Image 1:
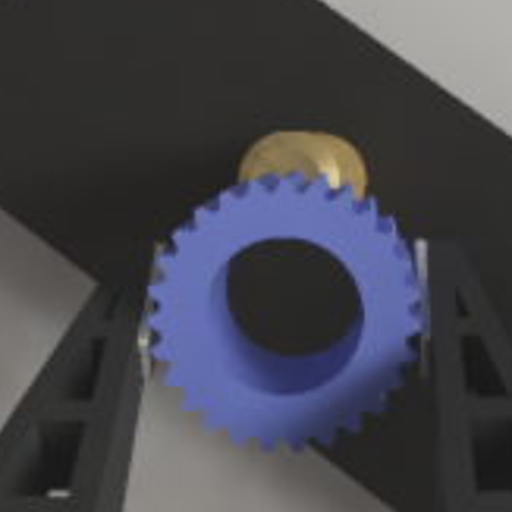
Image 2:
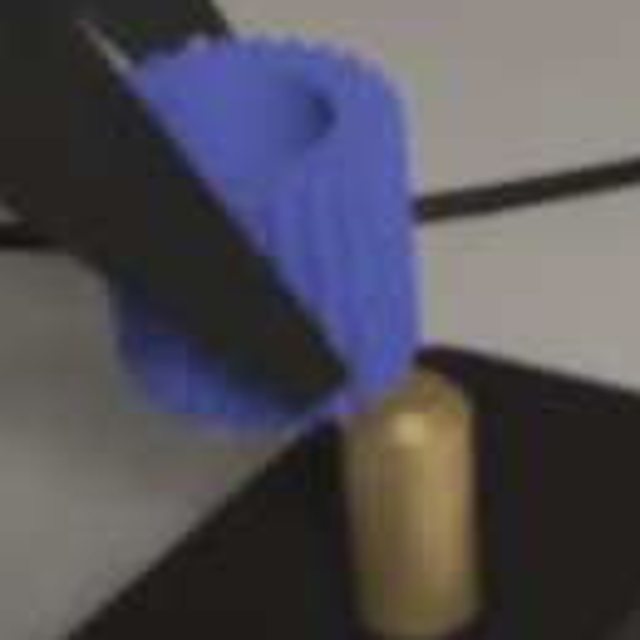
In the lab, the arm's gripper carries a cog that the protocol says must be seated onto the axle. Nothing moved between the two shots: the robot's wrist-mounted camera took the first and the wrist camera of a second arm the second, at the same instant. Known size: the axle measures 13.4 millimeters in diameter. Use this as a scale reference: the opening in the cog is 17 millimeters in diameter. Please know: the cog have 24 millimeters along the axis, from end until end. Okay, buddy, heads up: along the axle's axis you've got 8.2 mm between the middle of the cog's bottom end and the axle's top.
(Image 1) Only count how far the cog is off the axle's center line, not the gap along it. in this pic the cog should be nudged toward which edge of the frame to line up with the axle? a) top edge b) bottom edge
a
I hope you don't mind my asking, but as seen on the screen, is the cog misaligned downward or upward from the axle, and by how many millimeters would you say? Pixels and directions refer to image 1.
Downward, 12.8 mm
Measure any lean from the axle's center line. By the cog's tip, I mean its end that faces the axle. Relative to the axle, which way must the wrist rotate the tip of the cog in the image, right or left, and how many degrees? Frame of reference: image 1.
Right, 8 degrees
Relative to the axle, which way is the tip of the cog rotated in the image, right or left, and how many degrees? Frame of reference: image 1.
Left, 8 degrees
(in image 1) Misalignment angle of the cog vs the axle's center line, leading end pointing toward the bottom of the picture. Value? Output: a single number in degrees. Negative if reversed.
-2
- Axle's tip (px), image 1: (285, 182)
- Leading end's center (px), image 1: (294, 288)
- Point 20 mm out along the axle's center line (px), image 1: (252, 186)
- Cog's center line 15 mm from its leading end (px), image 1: (288, 305)
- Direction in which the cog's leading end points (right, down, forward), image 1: [0.02, -0.02, 1.00]
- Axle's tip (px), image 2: (403, 392)
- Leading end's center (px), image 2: (272, 341)
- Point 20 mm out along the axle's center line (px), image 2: (392, 203)
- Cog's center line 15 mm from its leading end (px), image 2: (251, 204)
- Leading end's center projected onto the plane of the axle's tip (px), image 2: (280, 416)
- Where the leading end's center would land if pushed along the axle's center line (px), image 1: (306, 282)
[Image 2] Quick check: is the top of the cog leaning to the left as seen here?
Yes.
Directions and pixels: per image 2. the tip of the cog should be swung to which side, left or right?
left
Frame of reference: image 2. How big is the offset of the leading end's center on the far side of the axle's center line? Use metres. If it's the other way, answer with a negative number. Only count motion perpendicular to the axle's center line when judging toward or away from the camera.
-0.0032
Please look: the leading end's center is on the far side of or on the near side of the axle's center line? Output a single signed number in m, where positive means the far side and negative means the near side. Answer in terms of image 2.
-0.0032
